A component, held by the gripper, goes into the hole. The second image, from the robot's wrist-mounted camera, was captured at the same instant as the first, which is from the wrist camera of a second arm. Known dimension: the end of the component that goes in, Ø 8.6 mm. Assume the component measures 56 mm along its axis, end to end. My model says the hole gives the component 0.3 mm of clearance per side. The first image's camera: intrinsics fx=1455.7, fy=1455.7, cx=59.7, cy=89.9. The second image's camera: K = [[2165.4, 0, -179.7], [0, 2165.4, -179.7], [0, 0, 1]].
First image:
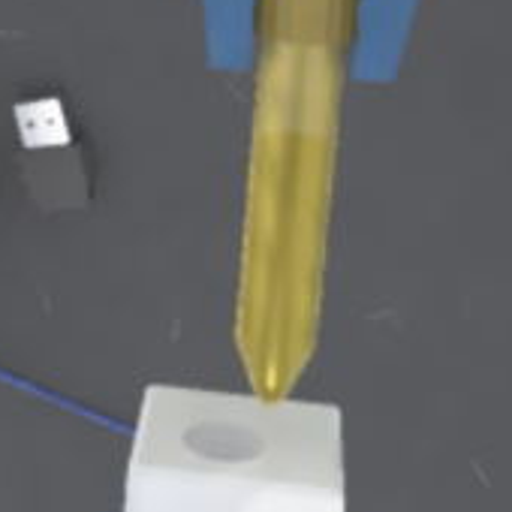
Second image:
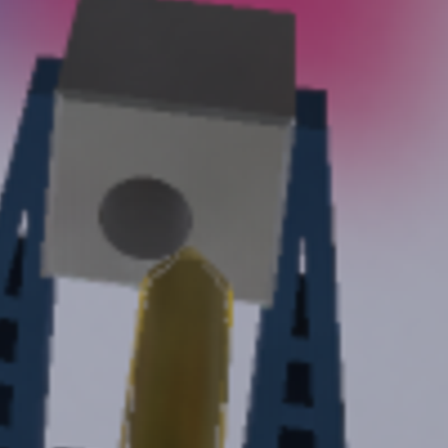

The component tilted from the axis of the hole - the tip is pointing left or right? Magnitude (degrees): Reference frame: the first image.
0°
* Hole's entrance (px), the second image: [145, 218]
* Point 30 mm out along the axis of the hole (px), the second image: [121, 388]
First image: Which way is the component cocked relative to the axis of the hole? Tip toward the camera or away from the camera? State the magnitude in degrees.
0°
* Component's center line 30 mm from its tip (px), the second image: [172, 437]
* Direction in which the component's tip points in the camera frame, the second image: [0.21, -0.32, 0.92]
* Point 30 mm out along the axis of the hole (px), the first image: [244, 189]
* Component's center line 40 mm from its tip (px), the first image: [301, 56]
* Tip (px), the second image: [190, 256]
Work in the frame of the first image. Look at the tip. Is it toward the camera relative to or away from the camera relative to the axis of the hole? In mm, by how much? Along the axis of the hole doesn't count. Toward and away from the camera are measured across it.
Toward, 0.5 mm
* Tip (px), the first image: [269, 405]
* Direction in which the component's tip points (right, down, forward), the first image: [-0.05, 0.96, 0.26]
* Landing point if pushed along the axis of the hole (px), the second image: [193, 229]
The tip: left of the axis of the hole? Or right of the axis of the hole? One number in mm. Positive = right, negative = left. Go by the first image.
+4.7
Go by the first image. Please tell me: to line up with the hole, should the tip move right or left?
Left
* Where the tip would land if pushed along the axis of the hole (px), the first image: [265, 448]
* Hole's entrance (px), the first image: [223, 441]
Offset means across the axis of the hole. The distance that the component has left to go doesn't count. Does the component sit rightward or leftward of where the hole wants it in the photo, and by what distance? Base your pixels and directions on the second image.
Rightward, 4.7 mm
